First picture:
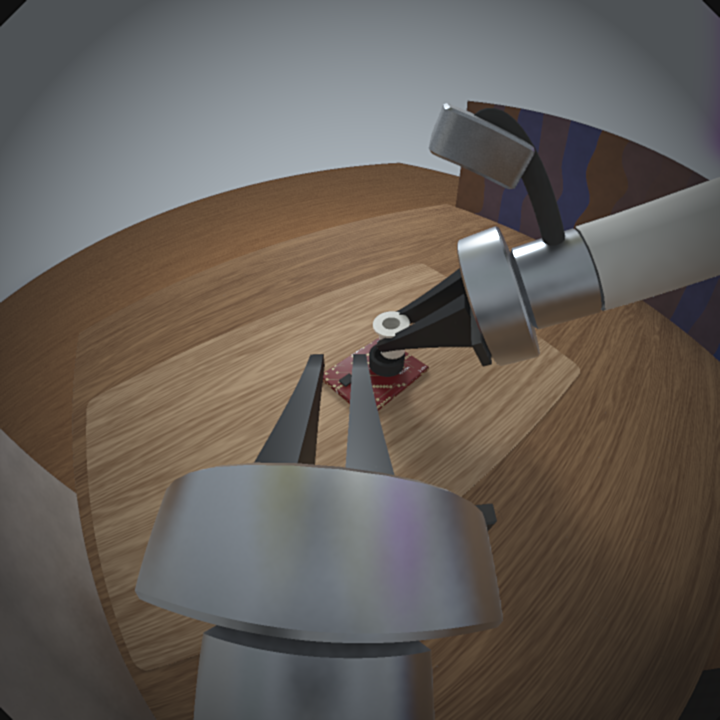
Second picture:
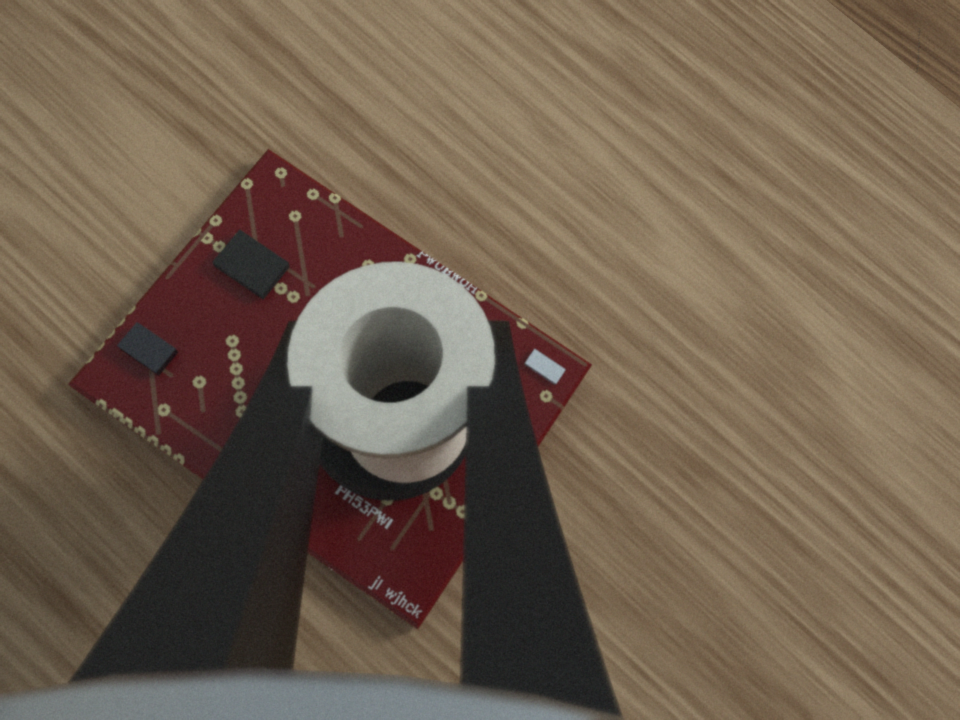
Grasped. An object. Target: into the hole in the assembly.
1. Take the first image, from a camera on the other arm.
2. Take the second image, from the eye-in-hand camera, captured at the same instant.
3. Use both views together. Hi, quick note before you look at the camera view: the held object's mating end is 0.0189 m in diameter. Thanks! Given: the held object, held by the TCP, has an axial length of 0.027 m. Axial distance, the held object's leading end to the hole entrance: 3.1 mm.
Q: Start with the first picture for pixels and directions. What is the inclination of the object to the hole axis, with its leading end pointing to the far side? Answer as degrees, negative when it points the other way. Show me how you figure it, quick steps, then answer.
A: Leading end at x=392, y=349
20 mm back along its center line: x=391, y=330
If it were straight, that would be at x=394, y=328
The difference has a component of 1.6 px to the near side
At about 0.86 px/mm, that's 1.6 / 0.86 = 1.9 mm
Its upper end leans asin(1.9 / 20) = 5° that way, so its leading end points to the far side
Answer: 5
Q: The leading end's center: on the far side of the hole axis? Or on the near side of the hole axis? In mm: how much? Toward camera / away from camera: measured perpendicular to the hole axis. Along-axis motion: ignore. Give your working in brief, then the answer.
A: The first picture: leading end at x=392, y=349, hole at x=387, y=353
The second picture: leading end at x=406, y=420, hole at x=392, y=400
Let g be the gap along the axis, d the offset away from the first picture's camera, and s the offset to the right in the first picture
s ≈ 4.0 mm
In the first picture it looks 3.5 mm out along the axis: 0.74 g + 0.68 d - 0.01 s = 3.5
In the second picture it looks 2.4 mm across the axis (right is positive): 0.99 d + 0.13 s = 2.4
Solving: g = 3.0 mm, d = 1.9 mm
Answer: far side, 1.9 mm
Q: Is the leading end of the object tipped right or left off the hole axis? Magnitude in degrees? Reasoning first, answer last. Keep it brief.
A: Leading end at x=392, y=349
20 mm back along its center line: x=391, y=330
If it were straight, that would be at x=394, y=328
The difference has a component of 3.0 px left
At about 1.4 px/mm, that's 3.0 / 1.4 = 2.1 mm
Its upper end leans asin(2.1 / 20) = 6° that way, so its leading end points right
Answer: right, 6°
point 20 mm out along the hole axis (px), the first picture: x=388, y=333
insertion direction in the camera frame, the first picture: [-0.01, 0.70, 0.71]
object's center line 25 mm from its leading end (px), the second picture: x=392, y=359
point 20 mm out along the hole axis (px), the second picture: x=394, y=366
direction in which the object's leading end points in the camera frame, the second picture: [0.00, 0.37, 0.93]
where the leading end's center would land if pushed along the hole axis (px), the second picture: x=406, y=425
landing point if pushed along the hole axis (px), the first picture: x=392, y=352
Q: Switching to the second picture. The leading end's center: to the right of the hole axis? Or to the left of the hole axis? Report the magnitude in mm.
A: right, 2.2 mm
